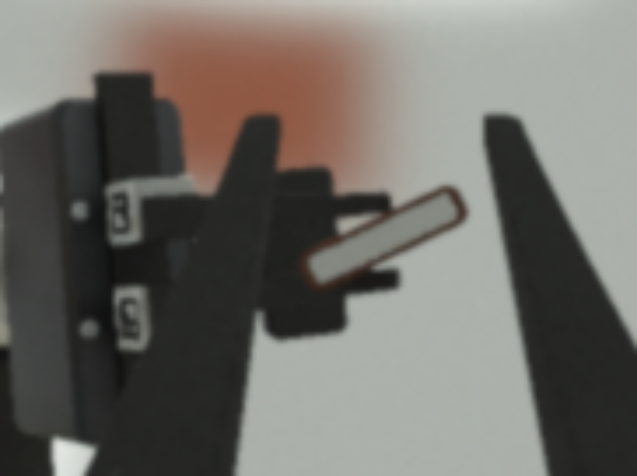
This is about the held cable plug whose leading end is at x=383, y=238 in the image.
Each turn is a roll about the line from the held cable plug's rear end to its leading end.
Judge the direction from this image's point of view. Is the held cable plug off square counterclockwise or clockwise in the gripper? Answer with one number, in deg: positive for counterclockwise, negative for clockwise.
+19
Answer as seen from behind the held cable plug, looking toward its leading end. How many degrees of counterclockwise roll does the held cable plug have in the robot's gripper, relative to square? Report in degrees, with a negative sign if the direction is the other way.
-19
